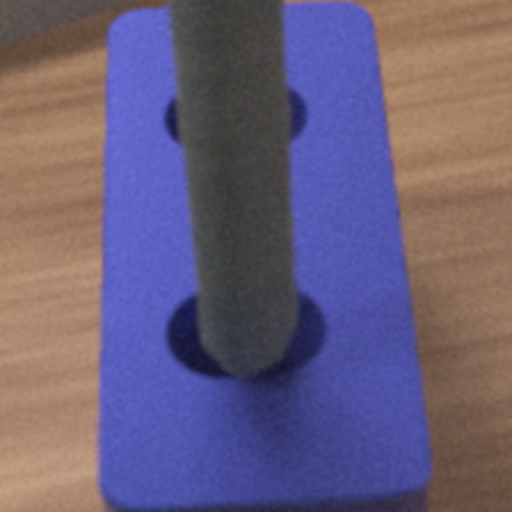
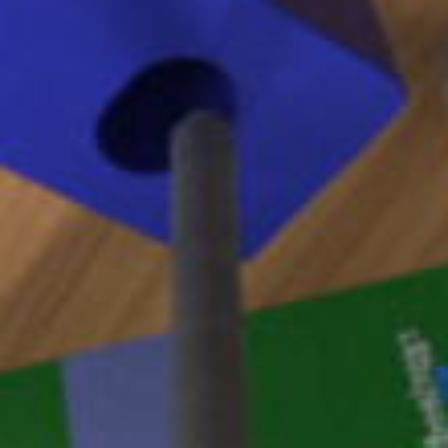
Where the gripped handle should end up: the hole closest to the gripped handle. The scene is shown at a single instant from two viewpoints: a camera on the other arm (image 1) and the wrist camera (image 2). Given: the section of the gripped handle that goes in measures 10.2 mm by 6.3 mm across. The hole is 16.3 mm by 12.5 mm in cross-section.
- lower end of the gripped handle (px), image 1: (252, 359)
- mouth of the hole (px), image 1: (246, 330)
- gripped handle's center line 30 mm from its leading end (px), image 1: (233, 93)
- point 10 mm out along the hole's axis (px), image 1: (241, 262)
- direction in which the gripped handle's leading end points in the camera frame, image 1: [0.01, 0.70, 0.71]
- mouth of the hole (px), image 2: (166, 117)
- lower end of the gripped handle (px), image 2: (202, 134)
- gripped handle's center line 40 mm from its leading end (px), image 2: (207, 403)
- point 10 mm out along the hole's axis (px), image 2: (179, 181)
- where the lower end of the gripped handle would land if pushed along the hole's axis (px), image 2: (201, 130)
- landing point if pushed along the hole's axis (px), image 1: (253, 362)
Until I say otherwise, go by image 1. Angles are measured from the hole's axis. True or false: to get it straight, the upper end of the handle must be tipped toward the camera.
True
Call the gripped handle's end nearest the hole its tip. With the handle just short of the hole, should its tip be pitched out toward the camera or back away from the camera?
Back away from the camera
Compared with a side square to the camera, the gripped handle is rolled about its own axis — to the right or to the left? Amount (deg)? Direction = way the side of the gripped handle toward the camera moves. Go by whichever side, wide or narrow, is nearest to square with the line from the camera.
right, 36°
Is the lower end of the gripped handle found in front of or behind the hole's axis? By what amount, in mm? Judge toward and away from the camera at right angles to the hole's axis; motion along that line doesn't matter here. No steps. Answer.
in front, 4.3 mm
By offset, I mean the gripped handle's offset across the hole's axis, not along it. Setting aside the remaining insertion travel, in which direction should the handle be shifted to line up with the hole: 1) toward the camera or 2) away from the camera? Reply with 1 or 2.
2
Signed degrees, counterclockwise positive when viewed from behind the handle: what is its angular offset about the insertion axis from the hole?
+37
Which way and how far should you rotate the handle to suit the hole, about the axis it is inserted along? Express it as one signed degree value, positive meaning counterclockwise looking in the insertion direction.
-37°
